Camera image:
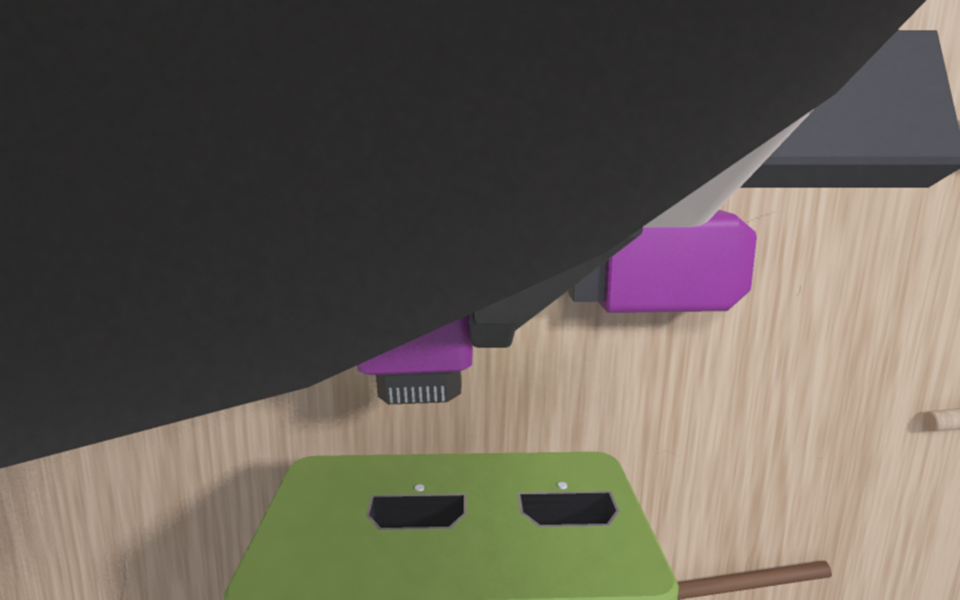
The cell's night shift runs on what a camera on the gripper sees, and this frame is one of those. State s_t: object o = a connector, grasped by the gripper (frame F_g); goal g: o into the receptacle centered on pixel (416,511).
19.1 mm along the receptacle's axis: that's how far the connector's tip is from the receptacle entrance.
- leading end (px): (419, 394)
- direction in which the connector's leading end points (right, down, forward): [0.04, 0.96, 0.26]
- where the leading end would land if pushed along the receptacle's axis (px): (421, 470)
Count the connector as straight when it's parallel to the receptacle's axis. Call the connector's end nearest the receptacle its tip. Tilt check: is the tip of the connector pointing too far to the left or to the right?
right
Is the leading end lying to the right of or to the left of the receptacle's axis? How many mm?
right, 1 mm
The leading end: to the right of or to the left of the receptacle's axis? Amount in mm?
right, 1 mm
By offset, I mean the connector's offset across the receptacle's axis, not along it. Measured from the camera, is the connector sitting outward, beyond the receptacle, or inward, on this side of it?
Outward
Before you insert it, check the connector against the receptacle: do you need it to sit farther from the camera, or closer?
Closer
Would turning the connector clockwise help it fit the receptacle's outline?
No.
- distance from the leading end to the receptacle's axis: 16 mm
